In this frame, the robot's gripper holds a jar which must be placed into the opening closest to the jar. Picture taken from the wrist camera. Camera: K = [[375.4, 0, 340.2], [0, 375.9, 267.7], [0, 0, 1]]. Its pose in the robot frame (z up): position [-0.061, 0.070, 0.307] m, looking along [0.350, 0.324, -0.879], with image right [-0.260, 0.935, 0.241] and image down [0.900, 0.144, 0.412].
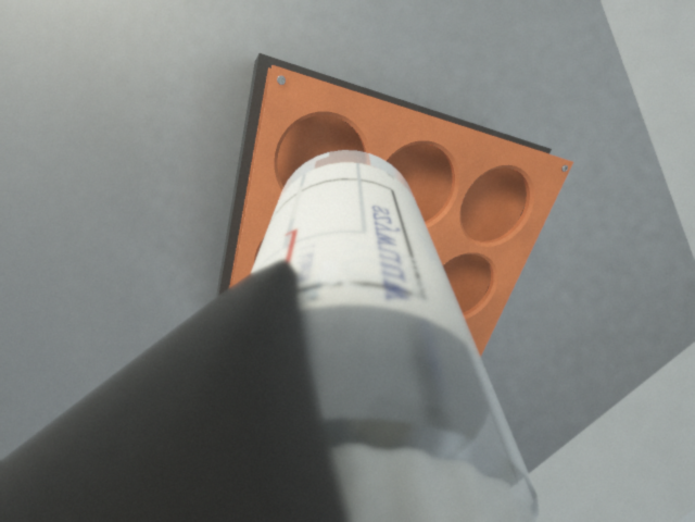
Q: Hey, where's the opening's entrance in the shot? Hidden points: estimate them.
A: (324, 164)
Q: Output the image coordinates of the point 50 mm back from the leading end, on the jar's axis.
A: (347, 309)
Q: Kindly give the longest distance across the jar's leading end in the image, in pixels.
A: 124 px
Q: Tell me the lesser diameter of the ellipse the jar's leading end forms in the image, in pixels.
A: 113 px
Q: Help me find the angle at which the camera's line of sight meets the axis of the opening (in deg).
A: 15 degrees
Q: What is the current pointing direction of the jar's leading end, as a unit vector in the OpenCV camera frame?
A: [0.01, -0.54, 0.84]
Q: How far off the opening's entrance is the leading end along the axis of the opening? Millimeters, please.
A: 94.4 mm
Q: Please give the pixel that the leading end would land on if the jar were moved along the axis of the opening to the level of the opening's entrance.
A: (303, 168)
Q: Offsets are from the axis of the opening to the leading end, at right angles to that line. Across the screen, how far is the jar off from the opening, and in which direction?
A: 11.7 mm to the left
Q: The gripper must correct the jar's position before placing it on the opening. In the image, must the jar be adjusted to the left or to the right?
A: To the right
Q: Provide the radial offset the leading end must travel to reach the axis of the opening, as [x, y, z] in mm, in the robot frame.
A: [-4.4, 10.9, 0.0]
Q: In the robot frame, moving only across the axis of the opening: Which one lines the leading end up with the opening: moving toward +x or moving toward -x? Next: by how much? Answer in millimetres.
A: -x, 4.4 mm
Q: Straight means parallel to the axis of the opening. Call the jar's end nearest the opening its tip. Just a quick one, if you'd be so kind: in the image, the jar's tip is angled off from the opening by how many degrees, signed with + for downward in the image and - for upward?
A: -8°
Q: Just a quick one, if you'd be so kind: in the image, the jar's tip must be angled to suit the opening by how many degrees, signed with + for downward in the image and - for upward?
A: +8°
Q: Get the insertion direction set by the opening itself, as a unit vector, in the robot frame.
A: [0.00, 0.00, -1.00]
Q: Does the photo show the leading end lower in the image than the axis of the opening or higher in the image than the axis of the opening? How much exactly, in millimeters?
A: Lower, 1.3 mm
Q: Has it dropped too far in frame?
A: Yes
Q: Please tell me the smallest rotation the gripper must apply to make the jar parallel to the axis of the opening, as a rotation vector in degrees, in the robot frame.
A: [-12, -11, 0]
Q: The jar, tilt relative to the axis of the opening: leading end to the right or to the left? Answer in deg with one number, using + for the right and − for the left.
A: 14
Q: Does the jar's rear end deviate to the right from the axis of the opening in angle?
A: No
